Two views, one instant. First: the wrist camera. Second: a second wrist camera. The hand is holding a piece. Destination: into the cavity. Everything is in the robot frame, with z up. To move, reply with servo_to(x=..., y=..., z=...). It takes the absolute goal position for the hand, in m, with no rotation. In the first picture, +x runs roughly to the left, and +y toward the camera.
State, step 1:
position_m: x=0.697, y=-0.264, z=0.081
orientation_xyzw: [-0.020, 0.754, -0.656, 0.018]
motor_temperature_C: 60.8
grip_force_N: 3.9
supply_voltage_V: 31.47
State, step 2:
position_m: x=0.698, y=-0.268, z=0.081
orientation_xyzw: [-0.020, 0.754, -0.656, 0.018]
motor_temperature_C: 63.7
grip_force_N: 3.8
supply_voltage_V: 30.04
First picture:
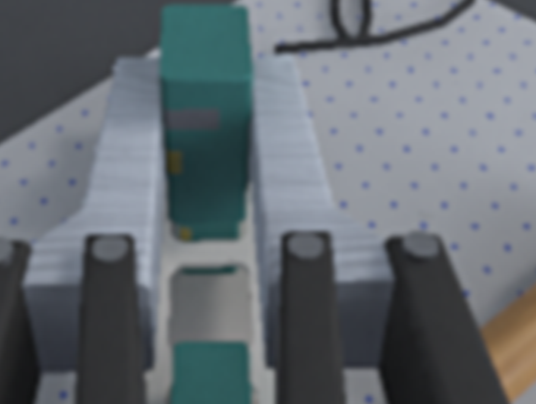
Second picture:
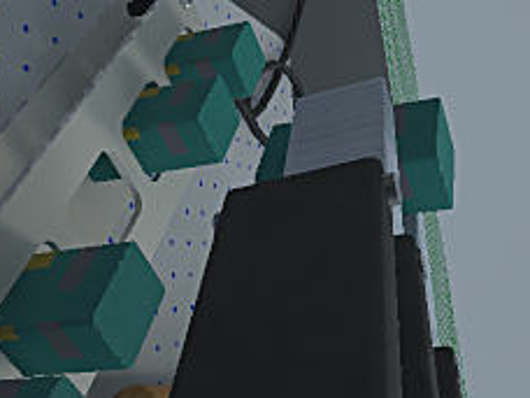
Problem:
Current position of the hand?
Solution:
x=0.698, y=-0.268, z=0.081

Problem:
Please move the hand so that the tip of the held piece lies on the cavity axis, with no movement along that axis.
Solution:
servo_to(x=0.698, y=-0.266, z=0.081)
